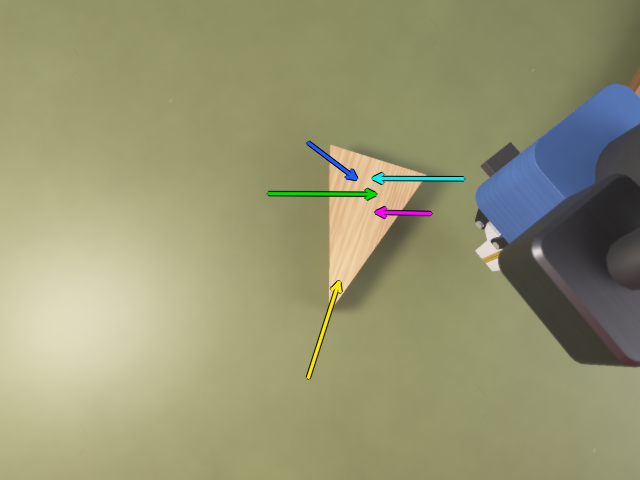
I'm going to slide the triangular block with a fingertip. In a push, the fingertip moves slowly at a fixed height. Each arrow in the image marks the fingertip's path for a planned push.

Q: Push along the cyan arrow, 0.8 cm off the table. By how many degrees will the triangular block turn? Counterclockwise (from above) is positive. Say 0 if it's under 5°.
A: 26
